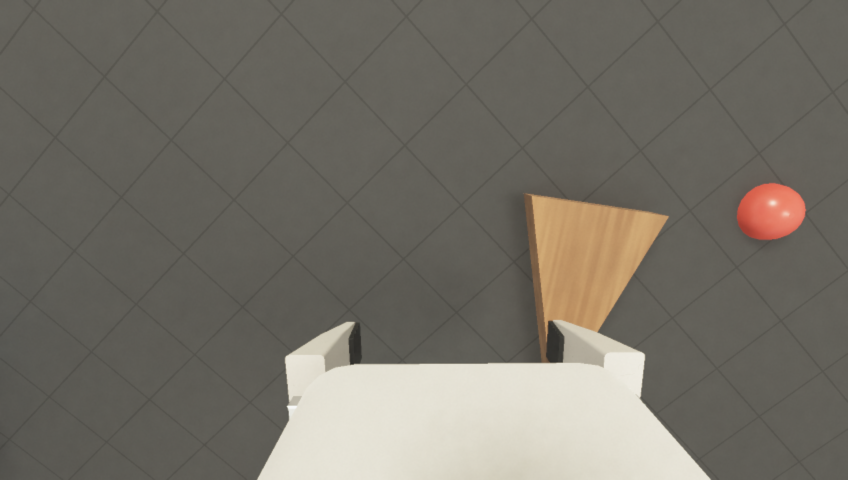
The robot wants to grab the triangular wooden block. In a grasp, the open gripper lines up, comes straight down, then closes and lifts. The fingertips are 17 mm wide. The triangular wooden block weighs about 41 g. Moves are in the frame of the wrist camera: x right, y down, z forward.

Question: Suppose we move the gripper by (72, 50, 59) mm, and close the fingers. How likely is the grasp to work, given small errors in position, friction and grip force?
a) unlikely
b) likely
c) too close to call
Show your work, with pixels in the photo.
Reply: Open fingertips: (498, 397) and (636, 396)
Their height above the table: 7 mm
Way in: clear.
The fingers overlap it by 10 mm from their tips.
Width at the pads: 2 mm
Once gripped, the pads press on it about 15° from head-on.
Weight: about 41 g
Center of mass: (577, 272), 73 mm horizontally from the middle of where it's gripped
The pads can hold that.
Answer: b

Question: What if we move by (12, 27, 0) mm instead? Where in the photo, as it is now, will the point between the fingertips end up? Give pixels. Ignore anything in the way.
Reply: (481, 400)

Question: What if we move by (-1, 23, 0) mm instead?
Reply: (451, 391)

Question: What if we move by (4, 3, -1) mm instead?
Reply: (463, 346)

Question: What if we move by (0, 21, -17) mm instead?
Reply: (456, 402)

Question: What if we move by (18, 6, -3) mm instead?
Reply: (495, 354)
